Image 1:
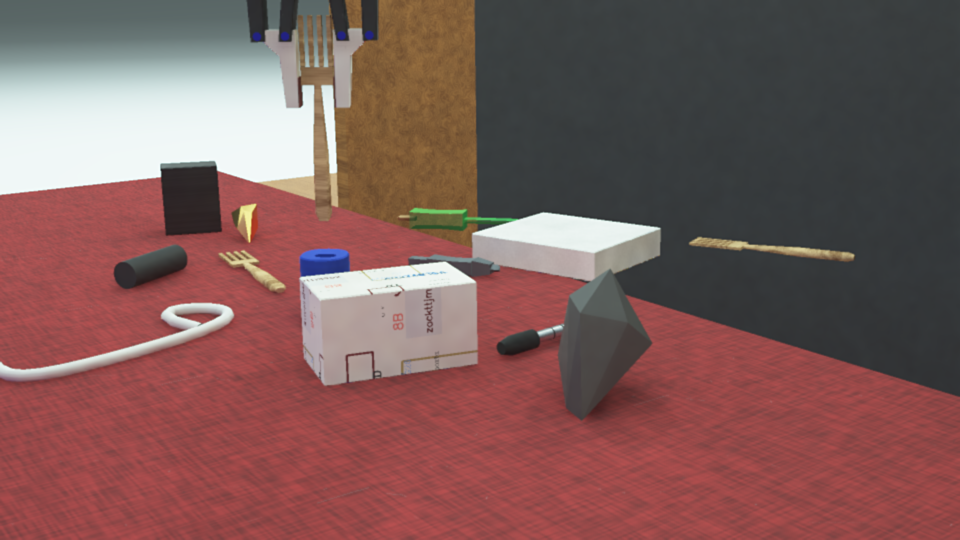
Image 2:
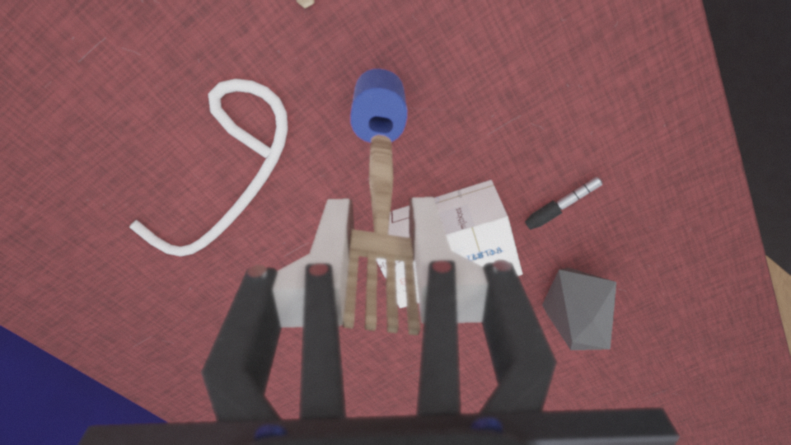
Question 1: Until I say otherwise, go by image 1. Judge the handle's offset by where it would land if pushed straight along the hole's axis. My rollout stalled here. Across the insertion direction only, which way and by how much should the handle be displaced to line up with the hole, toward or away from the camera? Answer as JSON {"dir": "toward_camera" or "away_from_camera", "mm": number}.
{"dir": "toward_camera", "mm": 1.4}
